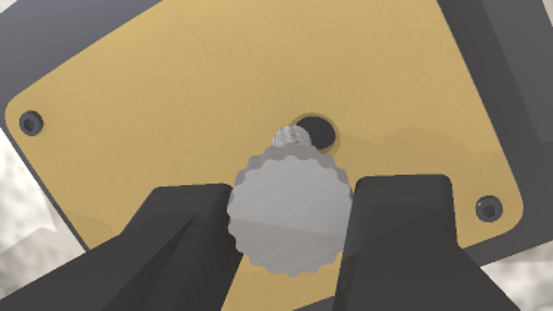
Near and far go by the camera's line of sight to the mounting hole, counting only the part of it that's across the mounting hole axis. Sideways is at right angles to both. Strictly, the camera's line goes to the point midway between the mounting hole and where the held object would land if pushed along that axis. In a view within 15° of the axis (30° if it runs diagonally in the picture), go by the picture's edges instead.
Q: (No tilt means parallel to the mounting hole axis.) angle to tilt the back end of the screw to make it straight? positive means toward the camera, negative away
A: -10°
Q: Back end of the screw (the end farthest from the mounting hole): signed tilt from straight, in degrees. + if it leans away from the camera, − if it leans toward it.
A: -10°
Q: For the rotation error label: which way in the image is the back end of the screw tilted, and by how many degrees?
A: Right, 7°
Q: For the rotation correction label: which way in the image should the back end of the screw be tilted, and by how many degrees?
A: Left, 7°
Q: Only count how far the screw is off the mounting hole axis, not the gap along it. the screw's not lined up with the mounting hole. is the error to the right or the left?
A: to the left
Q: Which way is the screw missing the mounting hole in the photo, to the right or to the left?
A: It's missing it to the left.
